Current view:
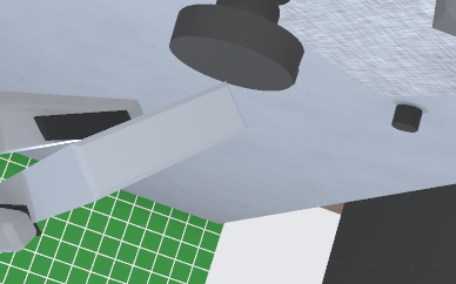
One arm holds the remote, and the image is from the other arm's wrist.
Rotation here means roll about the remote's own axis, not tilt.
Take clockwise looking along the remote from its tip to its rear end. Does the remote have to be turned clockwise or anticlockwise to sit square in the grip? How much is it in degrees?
Anticlockwise, 18 degrees

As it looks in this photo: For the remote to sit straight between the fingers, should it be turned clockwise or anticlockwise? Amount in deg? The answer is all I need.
Anticlockwise, 18 degrees

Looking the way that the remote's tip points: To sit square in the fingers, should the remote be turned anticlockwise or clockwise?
Clockwise

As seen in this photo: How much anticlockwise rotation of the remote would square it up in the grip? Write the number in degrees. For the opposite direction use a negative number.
18
